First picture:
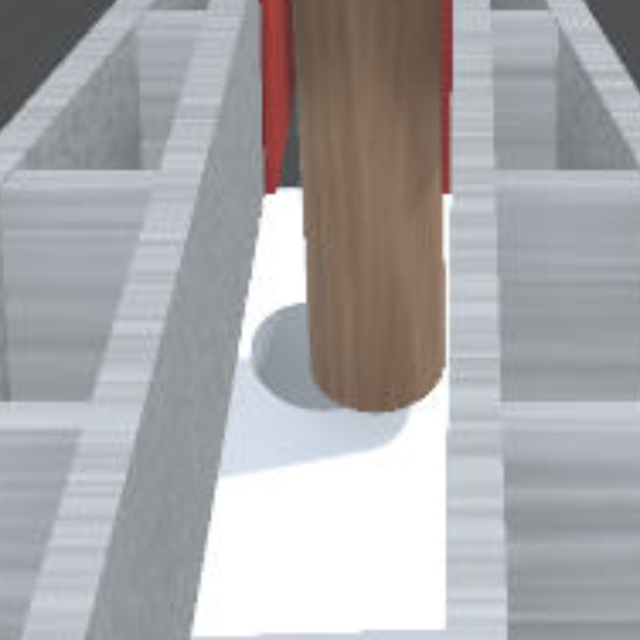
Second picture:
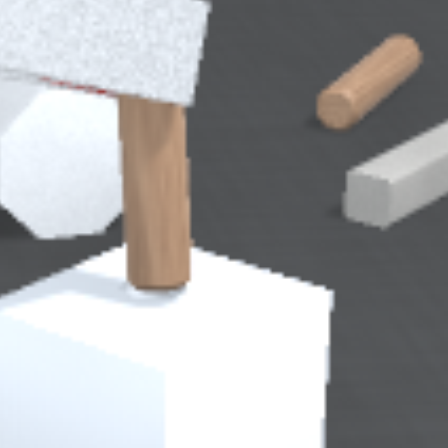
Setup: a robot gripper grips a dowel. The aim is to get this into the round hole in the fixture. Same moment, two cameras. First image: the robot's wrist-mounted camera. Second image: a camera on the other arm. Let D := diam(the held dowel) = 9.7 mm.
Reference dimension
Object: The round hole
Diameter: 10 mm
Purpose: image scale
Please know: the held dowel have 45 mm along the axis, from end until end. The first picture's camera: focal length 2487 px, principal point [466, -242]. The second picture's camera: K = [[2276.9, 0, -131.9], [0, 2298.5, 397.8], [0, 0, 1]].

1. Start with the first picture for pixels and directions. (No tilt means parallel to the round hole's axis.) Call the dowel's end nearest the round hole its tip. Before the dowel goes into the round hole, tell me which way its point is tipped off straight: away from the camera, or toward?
Toward

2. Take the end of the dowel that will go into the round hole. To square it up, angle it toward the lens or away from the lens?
Away from the lens

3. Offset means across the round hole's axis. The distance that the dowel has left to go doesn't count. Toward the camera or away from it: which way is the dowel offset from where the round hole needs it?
Toward

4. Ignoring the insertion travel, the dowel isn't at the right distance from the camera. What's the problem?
It's too close to the camera.

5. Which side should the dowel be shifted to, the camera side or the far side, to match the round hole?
The far side, 2 mm.

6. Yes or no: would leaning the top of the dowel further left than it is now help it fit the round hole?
no

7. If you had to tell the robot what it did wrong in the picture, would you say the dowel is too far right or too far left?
I'd say it's too far right.

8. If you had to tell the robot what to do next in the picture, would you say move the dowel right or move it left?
I'd say move it left.

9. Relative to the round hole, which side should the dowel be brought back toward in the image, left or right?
Left
